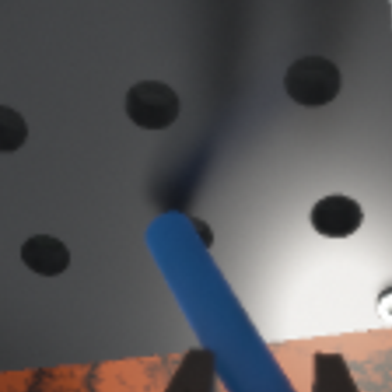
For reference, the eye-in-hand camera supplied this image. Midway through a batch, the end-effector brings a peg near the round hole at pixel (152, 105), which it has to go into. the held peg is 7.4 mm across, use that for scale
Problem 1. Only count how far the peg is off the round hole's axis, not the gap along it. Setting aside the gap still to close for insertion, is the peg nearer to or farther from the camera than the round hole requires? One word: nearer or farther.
farther
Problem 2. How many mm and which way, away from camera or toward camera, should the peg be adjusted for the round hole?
18.3 mm toward the camera.
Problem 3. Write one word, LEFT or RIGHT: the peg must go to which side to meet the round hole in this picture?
LEFT
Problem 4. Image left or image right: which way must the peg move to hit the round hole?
Image left
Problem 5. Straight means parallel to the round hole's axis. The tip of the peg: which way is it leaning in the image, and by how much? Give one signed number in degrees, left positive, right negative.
23°
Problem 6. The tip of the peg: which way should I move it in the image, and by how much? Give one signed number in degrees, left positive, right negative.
-23°
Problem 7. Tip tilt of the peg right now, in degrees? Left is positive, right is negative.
+23°
